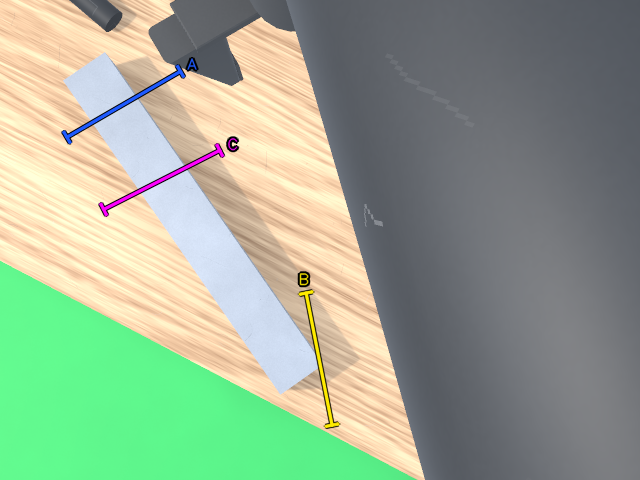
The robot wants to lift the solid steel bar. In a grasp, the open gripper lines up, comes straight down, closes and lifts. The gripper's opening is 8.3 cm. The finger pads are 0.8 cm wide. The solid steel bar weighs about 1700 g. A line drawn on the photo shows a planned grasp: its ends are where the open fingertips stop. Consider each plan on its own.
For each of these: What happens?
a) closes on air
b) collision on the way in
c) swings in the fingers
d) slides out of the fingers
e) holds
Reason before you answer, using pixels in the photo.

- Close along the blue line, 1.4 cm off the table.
Open fingertips: (66, 137) and (180, 71)
Way in: clear.
The fingers overlap it by 1.6 cm from their tips.
Width at the pads: 3.1 cm
Once gripped, the pads press on it head-on.
Weight: about 1700 g
Center of mass: (194, 223), 8.9 cm horizontally from the middle of where it's gripped
That's more twist than the pads can resist.
Answer: c

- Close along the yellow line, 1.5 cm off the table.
Open fingertips: (306, 293) and (332, 425)
Way in: clear.
The fingers overlap it by 1.5 cm from their tips.
They meet a corner or a slope.
That's too steep for friction to hold.
Answer: d
